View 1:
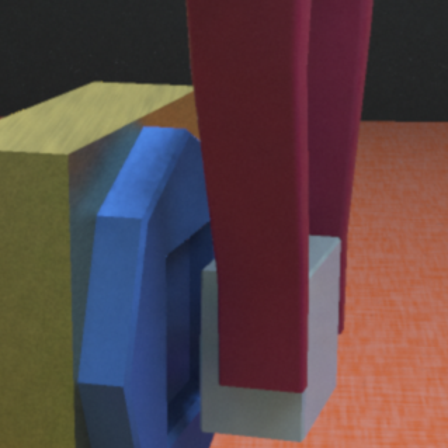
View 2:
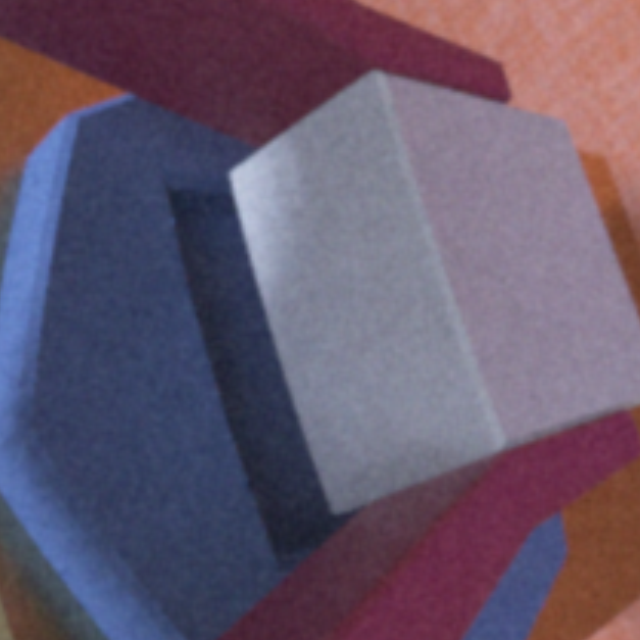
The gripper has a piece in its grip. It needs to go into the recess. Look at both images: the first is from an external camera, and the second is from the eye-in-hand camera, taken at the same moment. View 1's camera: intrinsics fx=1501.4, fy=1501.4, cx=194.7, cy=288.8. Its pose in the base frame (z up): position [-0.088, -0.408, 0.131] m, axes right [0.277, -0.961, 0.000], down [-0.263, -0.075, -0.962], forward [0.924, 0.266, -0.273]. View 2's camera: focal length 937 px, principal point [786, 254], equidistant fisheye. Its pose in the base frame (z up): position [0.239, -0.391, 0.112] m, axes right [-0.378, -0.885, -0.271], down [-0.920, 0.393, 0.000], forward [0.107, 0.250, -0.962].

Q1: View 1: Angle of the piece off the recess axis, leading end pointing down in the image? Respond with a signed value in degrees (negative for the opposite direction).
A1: -0.2
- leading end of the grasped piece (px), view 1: [222, 327]
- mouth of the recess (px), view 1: [194, 326]
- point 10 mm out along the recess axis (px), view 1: [233, 329]
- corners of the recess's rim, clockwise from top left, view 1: [168, 261], [218, 219], [218, 382], [169, 442]
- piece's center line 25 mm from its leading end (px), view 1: [319, 336]
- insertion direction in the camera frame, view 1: [-0.96, -0.08, 0.27]
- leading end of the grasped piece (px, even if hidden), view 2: [383, 329]
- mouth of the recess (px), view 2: [348, 347]
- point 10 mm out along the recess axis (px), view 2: [399, 320]
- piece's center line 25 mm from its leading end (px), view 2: [532, 254]
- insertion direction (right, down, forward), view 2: [-0.89, 0.39, 0.25]
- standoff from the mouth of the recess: 7 mm
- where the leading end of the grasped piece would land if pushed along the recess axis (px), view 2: [347, 348]
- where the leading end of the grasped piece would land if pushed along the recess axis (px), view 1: [194, 325]

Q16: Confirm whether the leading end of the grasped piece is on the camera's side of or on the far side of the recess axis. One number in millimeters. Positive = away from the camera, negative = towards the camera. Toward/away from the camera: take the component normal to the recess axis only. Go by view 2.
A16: 0
